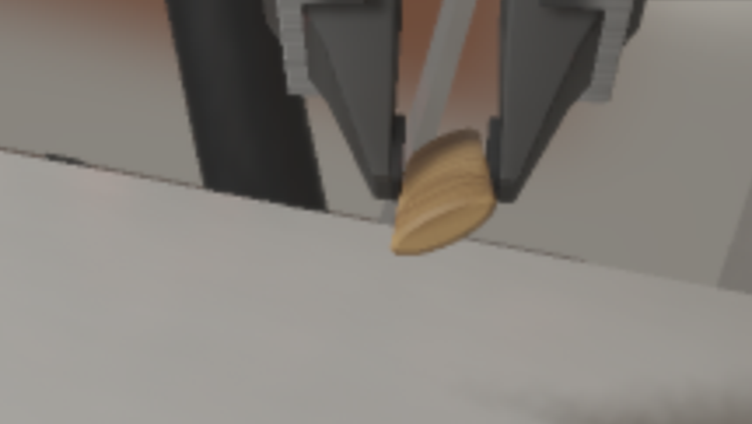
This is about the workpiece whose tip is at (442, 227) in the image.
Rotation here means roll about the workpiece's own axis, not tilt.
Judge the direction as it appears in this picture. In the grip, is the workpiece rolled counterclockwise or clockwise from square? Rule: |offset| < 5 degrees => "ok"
Counterclockwise

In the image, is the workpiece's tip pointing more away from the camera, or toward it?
Toward

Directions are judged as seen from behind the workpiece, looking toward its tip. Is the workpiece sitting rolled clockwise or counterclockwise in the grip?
Clockwise

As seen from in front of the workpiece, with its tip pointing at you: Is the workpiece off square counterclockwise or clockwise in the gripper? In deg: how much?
27 degrees counterclockwise
